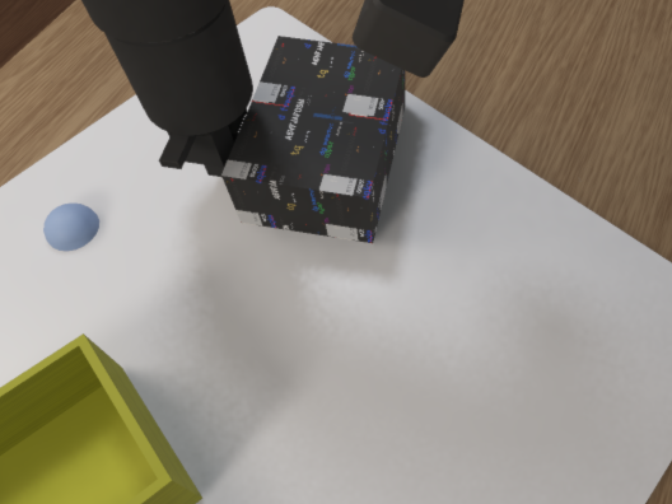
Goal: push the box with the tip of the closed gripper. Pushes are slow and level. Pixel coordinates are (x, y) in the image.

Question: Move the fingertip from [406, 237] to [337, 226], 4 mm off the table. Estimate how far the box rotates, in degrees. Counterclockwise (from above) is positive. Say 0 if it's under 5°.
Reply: -22
